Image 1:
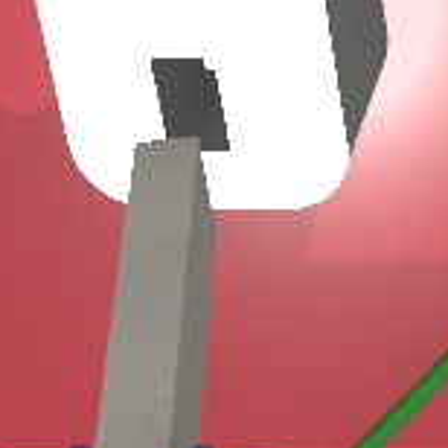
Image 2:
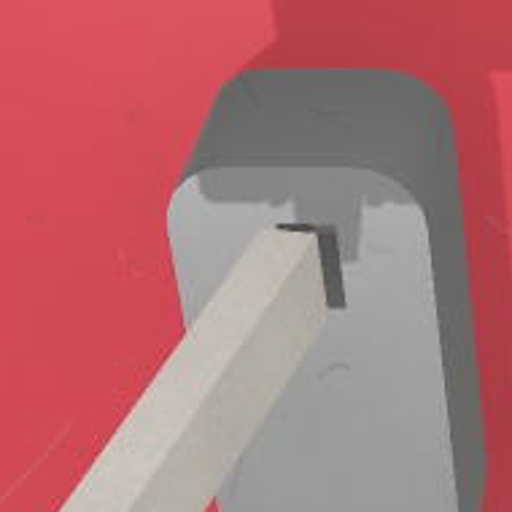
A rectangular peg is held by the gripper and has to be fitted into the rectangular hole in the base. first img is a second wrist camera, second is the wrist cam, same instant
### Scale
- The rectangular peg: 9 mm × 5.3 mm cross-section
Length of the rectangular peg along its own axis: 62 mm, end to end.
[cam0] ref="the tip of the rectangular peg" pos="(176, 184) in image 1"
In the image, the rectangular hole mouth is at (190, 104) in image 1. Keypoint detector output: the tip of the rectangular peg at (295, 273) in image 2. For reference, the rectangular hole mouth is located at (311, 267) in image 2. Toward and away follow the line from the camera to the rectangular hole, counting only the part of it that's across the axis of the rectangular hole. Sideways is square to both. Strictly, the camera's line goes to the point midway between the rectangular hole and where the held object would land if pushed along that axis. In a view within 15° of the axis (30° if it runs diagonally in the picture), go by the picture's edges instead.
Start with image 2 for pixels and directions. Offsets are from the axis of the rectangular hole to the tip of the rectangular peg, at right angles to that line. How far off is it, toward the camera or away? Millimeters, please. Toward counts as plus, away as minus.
+3.5 mm
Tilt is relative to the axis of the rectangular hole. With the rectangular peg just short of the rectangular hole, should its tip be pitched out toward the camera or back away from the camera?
Back away from the camera
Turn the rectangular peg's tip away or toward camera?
away
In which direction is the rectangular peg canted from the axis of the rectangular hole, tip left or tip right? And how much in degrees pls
9.1° right
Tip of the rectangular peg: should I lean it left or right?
Left.
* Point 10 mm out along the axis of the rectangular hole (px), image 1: (164, 160)
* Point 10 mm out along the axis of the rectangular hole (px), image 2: (294, 319)
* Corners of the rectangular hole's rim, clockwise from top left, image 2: (276, 224), (335, 224), (346, 309), (288, 308)
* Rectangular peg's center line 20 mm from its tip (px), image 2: (217, 388)
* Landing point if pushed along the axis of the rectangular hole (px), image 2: (308, 233)
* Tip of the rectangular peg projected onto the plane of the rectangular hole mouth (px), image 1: (196, 141)
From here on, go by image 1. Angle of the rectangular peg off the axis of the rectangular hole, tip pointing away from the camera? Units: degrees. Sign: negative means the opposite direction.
+6.4
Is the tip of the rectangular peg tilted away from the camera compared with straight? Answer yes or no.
yes
